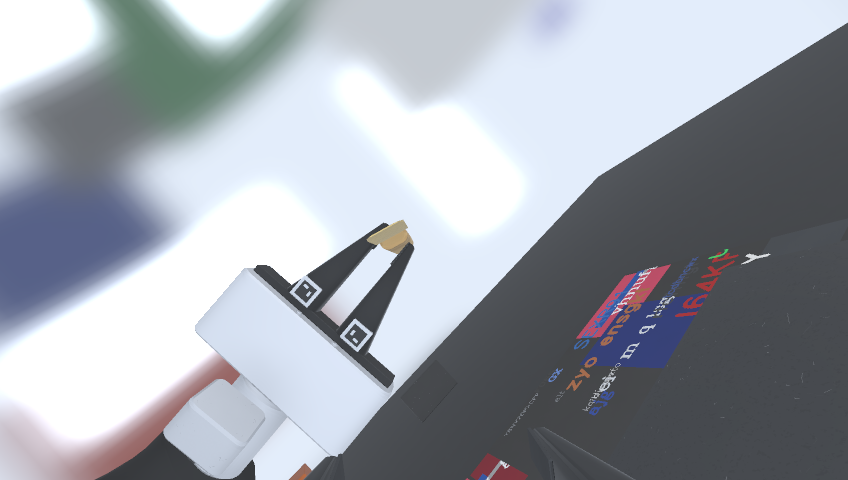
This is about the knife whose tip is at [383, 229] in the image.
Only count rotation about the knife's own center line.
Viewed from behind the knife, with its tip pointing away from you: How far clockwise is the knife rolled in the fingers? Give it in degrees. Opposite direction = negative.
-21
